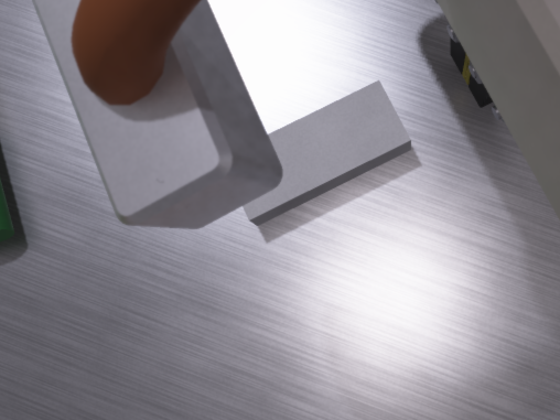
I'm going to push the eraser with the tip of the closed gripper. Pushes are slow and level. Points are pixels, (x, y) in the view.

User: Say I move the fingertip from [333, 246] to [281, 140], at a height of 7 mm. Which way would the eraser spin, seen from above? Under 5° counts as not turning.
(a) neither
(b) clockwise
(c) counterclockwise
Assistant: b

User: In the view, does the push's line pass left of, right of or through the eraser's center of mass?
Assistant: Left of it

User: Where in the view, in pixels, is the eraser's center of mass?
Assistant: [317, 153]

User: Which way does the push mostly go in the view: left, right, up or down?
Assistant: up
